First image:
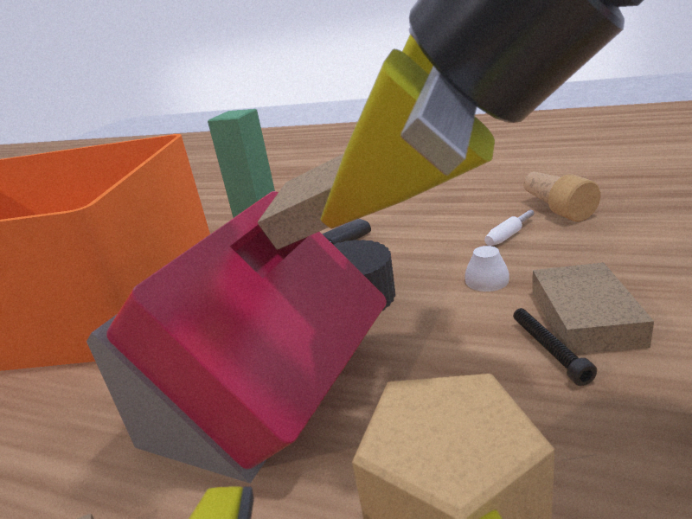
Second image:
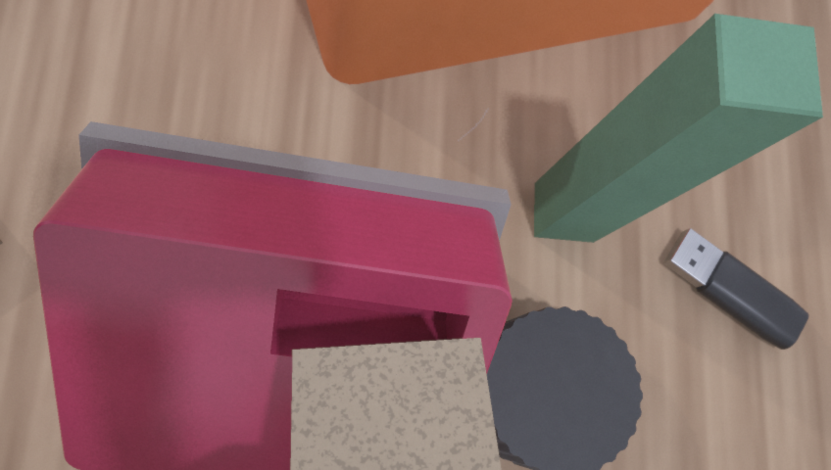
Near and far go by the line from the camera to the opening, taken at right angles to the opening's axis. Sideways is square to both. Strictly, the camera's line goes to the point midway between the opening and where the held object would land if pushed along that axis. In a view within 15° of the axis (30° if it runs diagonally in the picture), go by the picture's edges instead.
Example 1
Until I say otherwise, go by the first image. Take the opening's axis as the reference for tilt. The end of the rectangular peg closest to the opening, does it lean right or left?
It leans left.
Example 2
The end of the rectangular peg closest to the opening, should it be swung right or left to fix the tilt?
It should be swung right.
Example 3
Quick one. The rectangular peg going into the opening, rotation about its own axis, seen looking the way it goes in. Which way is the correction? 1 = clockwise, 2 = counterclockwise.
1
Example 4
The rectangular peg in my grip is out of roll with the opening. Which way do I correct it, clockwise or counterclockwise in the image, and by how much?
Clockwise, by 11°.
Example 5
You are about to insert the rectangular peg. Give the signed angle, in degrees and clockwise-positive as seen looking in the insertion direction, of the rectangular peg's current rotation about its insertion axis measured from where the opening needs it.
-11°
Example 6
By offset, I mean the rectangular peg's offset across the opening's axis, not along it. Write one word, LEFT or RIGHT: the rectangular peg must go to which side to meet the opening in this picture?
RIGHT
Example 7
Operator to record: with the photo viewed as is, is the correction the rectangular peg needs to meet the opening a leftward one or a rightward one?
Rightward
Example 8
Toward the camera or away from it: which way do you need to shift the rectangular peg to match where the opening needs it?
Toward
